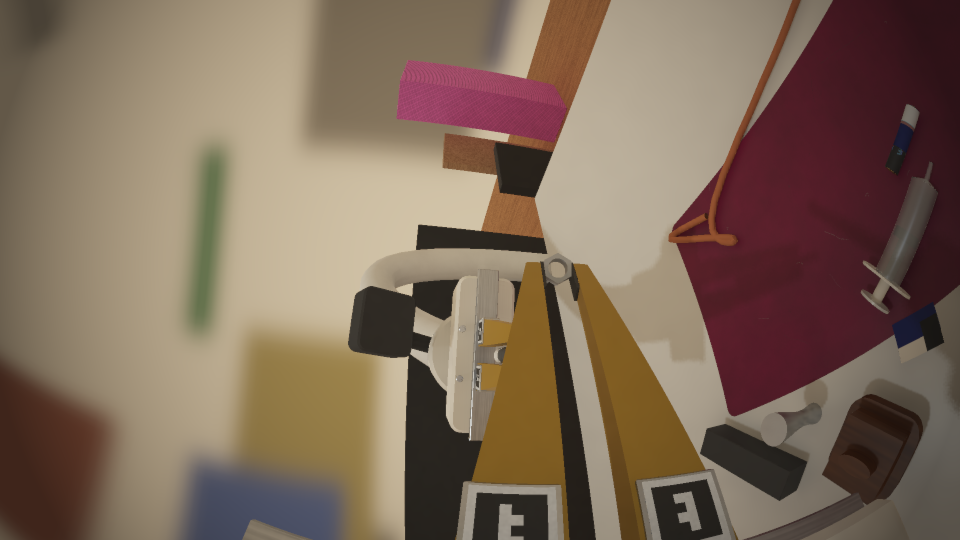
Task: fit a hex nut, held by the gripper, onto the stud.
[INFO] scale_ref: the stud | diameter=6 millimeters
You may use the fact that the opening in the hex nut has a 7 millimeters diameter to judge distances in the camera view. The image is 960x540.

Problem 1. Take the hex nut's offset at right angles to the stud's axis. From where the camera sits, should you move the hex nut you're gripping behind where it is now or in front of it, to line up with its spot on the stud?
In front
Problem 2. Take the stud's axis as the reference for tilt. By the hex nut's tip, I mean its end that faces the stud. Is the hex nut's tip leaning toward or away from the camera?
It's leaning away from the camera.
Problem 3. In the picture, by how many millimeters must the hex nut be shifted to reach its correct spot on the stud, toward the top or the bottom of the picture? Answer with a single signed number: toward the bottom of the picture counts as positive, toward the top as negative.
+26.9 mm
